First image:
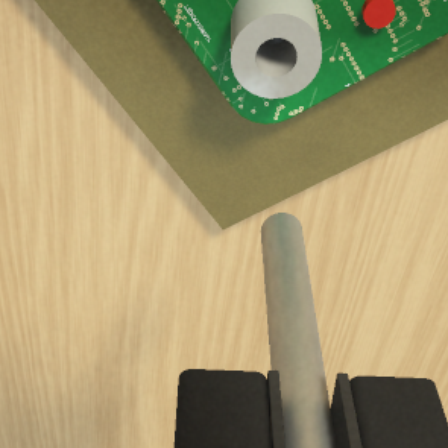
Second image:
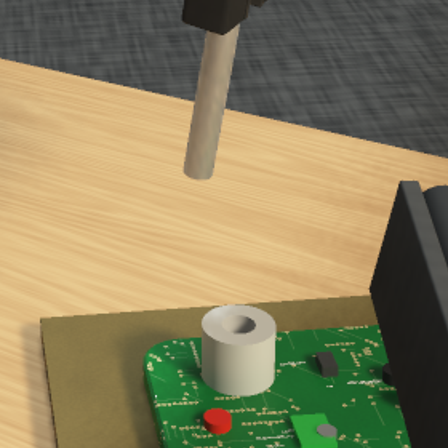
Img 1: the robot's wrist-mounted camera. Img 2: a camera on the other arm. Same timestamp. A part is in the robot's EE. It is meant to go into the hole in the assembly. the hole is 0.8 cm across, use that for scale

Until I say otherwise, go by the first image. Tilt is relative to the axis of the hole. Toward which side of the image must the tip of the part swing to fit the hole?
Right

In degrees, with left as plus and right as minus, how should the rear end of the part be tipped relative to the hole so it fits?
+2°

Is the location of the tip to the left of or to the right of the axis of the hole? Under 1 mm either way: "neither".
left

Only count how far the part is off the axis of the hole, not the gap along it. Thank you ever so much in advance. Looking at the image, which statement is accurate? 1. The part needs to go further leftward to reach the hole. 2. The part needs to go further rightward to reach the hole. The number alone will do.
2

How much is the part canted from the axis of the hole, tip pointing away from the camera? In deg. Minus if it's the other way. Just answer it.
9

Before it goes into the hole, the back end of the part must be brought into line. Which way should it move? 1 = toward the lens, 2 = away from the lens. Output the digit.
2

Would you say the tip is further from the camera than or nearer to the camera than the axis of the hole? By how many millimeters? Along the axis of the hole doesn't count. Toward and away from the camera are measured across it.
further, 11 mm

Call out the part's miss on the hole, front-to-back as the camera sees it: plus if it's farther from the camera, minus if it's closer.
+11 mm

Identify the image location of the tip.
(281, 230)

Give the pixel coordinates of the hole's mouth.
(276, 57)

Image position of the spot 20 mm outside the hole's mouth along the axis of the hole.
(280, 114)

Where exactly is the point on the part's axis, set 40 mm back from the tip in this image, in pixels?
(300, 392)

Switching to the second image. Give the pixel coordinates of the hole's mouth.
(238, 324)

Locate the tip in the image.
(197, 172)

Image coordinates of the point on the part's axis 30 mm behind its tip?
(217, 57)

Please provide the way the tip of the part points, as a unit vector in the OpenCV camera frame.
[-0.07, 0.88, 0.48]

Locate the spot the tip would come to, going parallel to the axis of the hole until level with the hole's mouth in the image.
(197, 313)

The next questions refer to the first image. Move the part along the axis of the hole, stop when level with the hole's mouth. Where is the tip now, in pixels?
(273, 106)

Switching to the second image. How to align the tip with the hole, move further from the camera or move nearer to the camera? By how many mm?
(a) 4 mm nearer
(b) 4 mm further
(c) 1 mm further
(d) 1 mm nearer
a

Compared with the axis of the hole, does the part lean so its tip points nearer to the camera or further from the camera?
further
